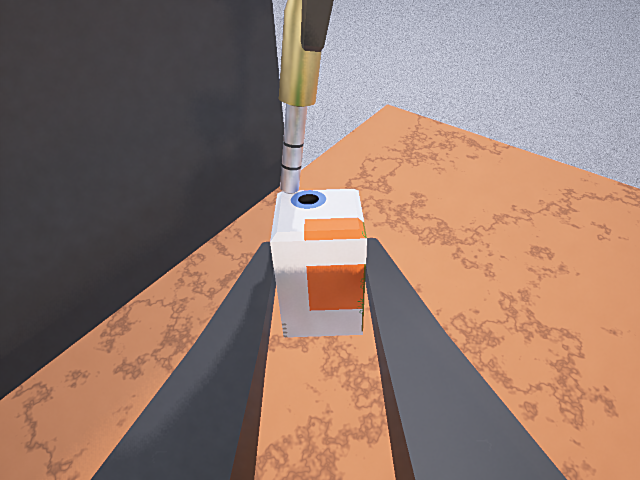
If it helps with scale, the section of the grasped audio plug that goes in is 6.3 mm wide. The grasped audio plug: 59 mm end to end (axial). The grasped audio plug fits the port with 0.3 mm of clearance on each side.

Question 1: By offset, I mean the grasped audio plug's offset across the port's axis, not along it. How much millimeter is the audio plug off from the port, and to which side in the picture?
6.1 mm to the left

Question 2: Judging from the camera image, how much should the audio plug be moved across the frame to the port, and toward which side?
6.1 mm toward the right

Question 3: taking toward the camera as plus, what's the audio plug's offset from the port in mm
-5.6 mm

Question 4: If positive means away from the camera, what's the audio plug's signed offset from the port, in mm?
+5.6 mm

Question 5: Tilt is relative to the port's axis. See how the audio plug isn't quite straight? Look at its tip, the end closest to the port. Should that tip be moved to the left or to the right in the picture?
Right

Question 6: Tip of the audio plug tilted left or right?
Left
